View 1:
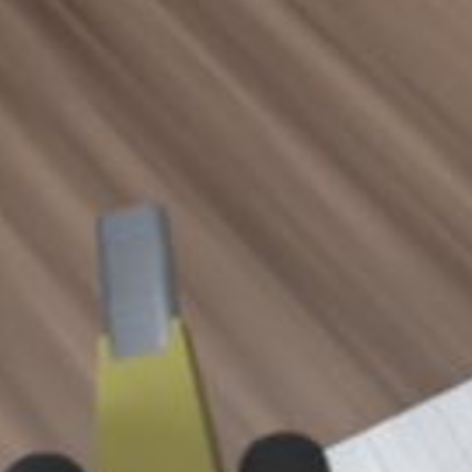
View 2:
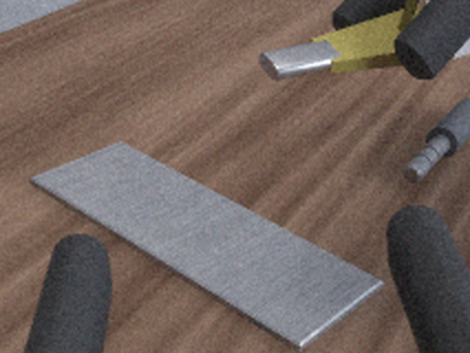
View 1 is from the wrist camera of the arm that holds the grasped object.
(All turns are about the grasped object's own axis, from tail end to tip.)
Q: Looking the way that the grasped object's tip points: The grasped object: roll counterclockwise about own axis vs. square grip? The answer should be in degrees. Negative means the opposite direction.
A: 19

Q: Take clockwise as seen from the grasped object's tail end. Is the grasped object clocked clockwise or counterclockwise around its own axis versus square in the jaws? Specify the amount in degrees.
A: counterclockwise, 19 degrees

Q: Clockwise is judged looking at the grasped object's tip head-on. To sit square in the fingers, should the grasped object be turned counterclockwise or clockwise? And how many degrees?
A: counterclockwise, 19 degrees

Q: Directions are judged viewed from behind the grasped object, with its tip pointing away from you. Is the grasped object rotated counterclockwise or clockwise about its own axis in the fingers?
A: counterclockwise
